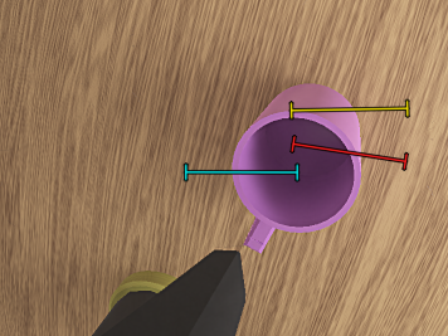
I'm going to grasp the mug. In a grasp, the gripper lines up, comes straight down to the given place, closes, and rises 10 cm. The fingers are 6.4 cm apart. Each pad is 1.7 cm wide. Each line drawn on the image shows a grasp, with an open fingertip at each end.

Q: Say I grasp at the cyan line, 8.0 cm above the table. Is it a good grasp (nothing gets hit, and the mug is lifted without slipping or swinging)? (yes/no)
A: yes
